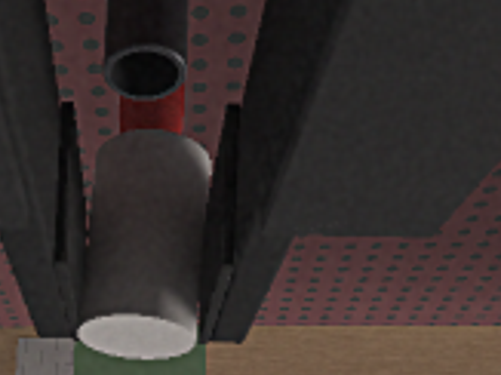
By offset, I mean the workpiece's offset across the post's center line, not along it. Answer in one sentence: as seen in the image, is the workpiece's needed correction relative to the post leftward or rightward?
Its needed correction is leftward.
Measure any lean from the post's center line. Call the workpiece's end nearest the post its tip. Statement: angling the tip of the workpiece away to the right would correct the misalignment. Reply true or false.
false
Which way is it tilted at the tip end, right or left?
right
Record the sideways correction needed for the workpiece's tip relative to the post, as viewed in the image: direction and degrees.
Left, 3°
